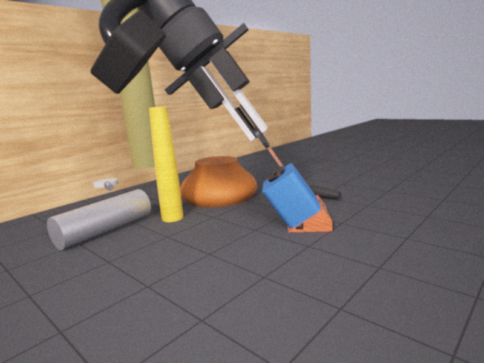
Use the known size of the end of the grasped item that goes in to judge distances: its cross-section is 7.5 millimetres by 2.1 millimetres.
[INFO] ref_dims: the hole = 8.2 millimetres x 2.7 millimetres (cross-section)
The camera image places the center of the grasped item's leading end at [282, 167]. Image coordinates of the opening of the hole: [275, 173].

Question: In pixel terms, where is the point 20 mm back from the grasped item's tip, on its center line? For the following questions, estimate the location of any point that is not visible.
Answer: [270, 149]

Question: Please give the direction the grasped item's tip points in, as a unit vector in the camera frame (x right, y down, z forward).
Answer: [0.58, 0.79, 0.17]

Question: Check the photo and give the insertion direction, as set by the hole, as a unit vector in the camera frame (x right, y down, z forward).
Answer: [0.60, 0.78, 0.17]

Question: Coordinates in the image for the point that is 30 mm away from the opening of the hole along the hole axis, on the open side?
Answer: [256, 148]

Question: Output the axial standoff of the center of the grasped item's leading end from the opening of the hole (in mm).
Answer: 2.0

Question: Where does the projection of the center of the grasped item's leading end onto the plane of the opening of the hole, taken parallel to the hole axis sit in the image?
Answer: [284, 169]

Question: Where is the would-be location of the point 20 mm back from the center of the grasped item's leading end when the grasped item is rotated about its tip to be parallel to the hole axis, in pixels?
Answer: [269, 150]

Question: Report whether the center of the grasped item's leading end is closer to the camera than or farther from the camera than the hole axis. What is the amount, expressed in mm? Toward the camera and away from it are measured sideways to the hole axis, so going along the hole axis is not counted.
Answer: Can't tell exactly from this view: somewhere between 9.0 mm closer and 10.0 mm farther. I'd look again from closer, or from another side.

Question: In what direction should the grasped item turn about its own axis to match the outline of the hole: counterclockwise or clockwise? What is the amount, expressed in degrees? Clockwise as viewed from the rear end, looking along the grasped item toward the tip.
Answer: Unclear from this view: somewhere between 39° clockwise and 18° counterclockwise. I'd look again from closer, or from another side.

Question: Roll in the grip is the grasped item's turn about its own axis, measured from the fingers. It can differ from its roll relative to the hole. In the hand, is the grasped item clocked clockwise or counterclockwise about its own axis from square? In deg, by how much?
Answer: Can't tell exactly from this view: somewhere between 37° clockwise and 19° counterclockwise. I'd look again from closer, or from another side.

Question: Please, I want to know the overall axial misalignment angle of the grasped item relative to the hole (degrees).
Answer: 1
